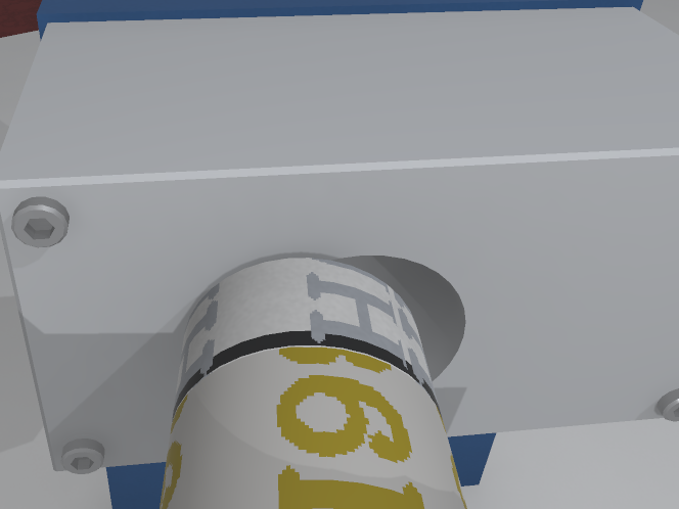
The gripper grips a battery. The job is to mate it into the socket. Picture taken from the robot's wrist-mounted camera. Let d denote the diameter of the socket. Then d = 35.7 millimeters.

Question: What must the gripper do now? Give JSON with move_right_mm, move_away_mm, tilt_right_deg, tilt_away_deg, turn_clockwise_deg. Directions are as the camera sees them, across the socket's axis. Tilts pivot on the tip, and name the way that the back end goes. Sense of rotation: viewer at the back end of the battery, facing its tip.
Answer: {"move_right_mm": 7.1, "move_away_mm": 6.1, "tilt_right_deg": 6, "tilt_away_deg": 6, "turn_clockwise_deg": 0}
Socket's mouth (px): (349, 344)
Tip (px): (300, 348)
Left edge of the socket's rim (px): (234, 372)
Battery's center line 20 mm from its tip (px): (308, 481)
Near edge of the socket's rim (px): (329, 260)
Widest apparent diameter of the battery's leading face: 234 px
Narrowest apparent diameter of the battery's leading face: 171 px
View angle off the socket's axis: 51.7°
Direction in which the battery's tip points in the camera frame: [0.03, -0.45, 0.89]
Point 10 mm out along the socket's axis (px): (366, 402)
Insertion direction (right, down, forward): [-0.10, -0.51, 0.85]
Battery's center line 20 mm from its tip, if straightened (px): (330, 487)
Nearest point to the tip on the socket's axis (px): (355, 363)
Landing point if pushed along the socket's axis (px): (295, 329)
